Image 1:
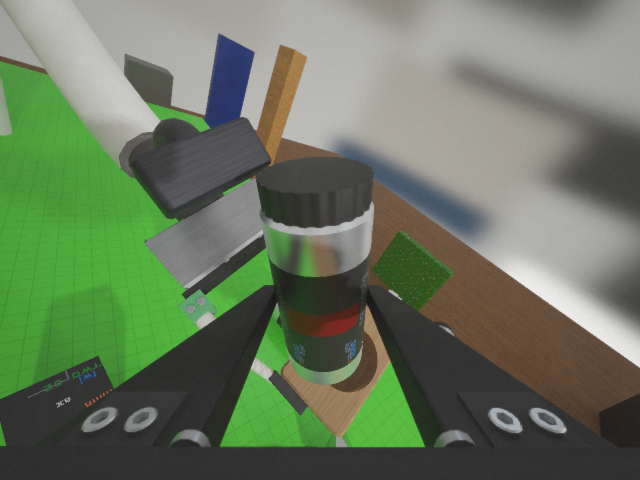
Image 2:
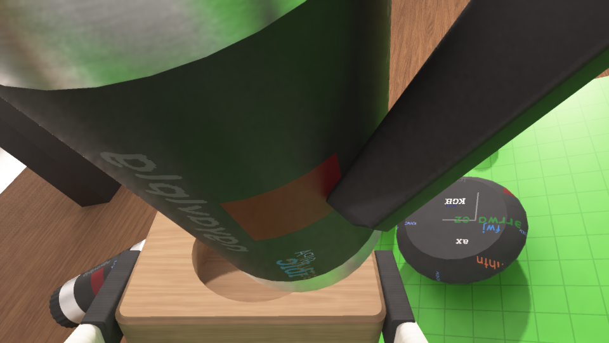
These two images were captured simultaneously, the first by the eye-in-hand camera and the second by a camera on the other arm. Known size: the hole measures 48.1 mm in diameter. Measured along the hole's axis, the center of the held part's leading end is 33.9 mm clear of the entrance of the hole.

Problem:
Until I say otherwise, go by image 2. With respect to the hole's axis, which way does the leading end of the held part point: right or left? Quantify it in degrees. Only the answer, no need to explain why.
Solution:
13° right

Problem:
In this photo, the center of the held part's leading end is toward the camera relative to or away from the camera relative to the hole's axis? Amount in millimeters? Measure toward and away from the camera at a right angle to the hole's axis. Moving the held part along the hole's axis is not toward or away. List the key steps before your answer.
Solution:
Image 2: leading end at [301, 209], hole at [258, 245]
Image 1: leading end at [324, 348], hole at [347, 355]
Let g be the gap along the axis, d the offset away from image 2's camera, and s the offset to the right in image 2
s ≈ 14.1 mm
In image 2 it looks 8.7 mm out along the axis: 0.67 g + 0.74 d - 0.05 s = 8.7
In image 1 it looks -9.2 mm across the axis (down is positive): 0.89 d + 0.46 s = -9.2
Solving: g = 33.5 mm, d = -17.6 mm
Answer: 17.6 mm toward

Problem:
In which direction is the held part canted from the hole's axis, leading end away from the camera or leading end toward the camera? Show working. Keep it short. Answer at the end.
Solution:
If it were straight, the held part would be seen about 47° from end-on
It's seen about 24° from end-on
Its tail end leans 47 - 24 = 23° toward the camera, so its leading end points away from the camera
Answer: away

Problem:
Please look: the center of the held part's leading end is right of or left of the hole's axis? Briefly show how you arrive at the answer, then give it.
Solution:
Leading end at [301, 209], hole at [258, 245]
Gap along the axis ≈ 33.9 mm
Pushed straight in, it lands at [300, 283]
Its miss has a component of 40.2 px right
Scale that way ≈ 2.84 px/mm
Offset = 40.2 / 2.84 = 14.2 mm
Answer: right
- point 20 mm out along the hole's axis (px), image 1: [353, 351]
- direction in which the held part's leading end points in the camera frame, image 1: [0.05, 0.84, 0.54]
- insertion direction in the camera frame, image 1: [-0.14, 0.52, 0.84]
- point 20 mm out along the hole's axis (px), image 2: [255, 205]
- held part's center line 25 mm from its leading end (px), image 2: [281, 167]
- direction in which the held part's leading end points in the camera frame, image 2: [0.17, 0.46, 0.87]
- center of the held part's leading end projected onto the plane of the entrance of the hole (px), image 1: [317, 354]
